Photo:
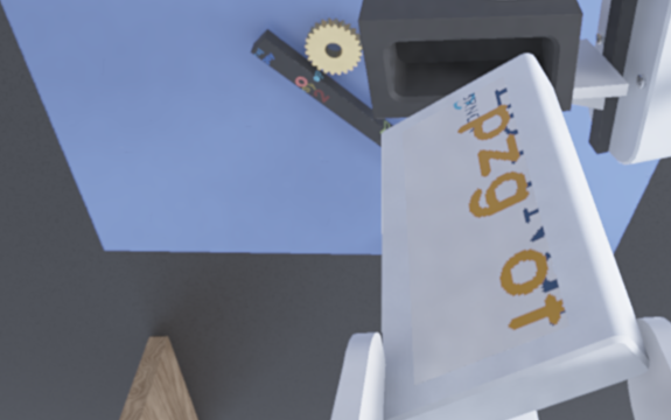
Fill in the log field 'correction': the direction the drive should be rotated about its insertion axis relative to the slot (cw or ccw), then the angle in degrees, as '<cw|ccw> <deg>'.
cw 30
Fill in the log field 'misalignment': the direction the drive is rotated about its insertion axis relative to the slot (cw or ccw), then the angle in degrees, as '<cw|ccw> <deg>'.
ccw 30
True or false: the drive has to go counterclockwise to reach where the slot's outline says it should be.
False.
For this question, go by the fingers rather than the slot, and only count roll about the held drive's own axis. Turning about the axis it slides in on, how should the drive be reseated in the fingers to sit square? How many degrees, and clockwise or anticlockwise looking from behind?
30 degrees clockwise
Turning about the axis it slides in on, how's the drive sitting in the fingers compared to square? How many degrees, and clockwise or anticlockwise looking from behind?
30 degrees anticlockwise
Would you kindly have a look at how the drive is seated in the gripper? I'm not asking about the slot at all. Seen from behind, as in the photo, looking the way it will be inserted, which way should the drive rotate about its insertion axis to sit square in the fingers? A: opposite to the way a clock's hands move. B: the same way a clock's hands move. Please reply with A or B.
B
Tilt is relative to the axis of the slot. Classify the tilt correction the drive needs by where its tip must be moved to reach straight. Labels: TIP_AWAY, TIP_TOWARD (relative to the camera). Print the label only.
TIP_AWAY
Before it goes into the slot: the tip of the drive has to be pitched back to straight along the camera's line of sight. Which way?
Away from the lens
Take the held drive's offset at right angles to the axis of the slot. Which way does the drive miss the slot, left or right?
left
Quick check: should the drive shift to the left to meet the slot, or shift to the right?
It should shift to the right.
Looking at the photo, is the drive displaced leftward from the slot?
Yes
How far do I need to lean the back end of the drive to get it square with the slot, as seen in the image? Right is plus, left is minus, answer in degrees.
-4°
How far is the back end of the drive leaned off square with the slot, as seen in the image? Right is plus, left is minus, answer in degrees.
4°
